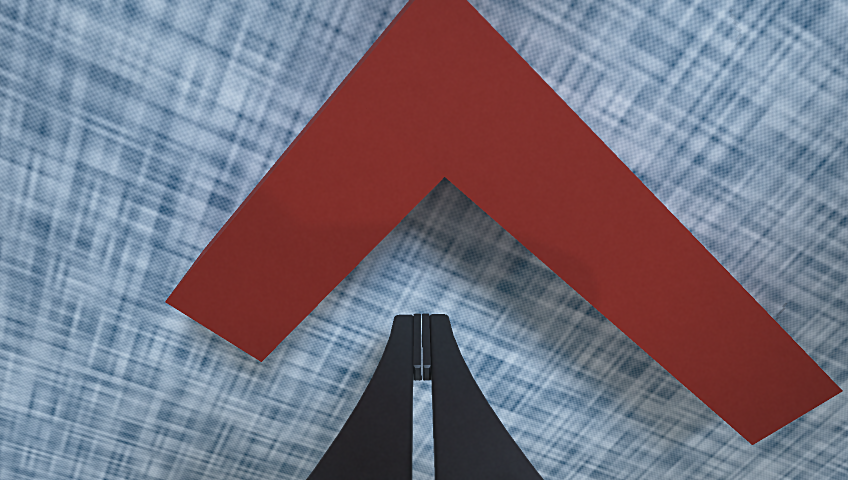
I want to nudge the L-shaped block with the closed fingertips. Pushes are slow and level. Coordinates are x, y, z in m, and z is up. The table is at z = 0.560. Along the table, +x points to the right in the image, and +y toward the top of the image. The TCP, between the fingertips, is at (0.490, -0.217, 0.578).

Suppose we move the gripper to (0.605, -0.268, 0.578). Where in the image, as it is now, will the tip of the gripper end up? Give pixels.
(810, 458)

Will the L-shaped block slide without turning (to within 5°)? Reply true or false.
true
